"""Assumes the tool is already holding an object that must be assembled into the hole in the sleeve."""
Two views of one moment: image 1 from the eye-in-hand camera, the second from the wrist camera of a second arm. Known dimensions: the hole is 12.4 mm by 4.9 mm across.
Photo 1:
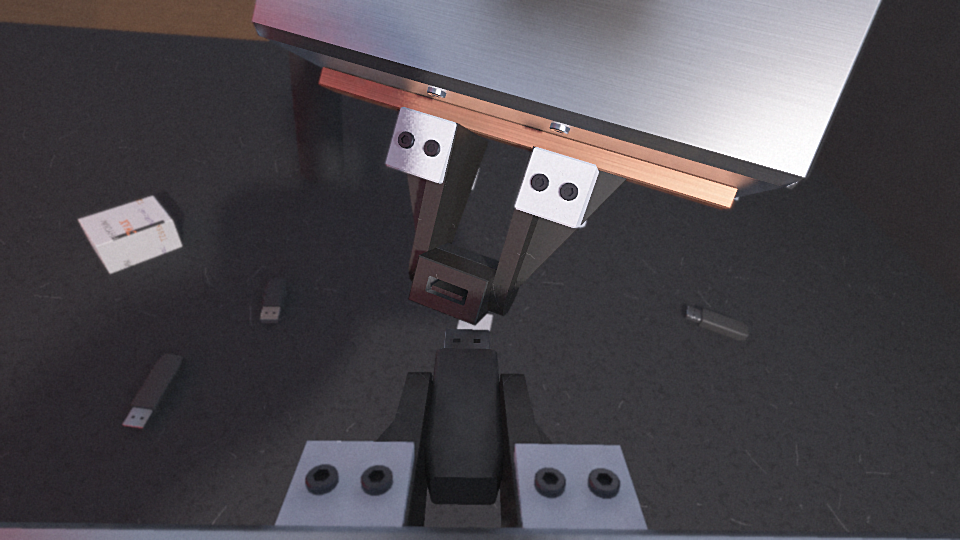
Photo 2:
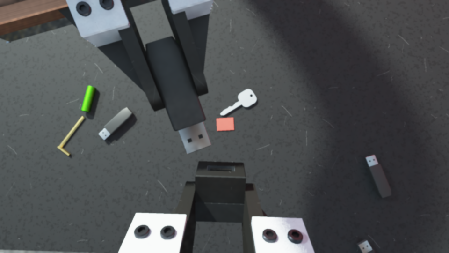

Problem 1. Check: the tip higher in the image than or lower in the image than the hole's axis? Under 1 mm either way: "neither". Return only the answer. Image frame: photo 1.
lower

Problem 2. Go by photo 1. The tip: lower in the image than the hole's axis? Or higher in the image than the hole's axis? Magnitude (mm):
lower, 10.6 mm

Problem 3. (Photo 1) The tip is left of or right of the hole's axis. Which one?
right

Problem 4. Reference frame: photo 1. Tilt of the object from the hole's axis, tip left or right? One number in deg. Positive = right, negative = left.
-17.4

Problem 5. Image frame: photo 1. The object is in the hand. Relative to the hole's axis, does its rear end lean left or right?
right

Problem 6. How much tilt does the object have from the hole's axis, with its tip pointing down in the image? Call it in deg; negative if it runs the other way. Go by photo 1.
-14.6

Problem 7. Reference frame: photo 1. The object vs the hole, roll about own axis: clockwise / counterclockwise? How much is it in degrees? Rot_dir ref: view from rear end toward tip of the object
counterclockwise, 12.4 degrees

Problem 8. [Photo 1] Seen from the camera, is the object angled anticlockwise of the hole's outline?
Yes
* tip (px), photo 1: [467, 335]
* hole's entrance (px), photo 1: [446, 290]
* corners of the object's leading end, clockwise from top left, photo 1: [445, 328], [489, 329], [488, 342], [445, 341]
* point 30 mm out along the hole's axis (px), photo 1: [399, 322]
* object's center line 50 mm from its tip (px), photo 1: [463, 486]
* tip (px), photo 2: [199, 149]
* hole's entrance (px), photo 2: [220, 168]
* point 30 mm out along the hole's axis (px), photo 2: [223, 102]
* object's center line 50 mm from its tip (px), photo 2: [160, 44]
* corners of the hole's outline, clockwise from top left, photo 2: [207, 165], [234, 166], [234, 171], [206, 170]
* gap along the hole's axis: 5.6 mm
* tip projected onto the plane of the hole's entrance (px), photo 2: [199, 159]
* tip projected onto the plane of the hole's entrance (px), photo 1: [473, 329]
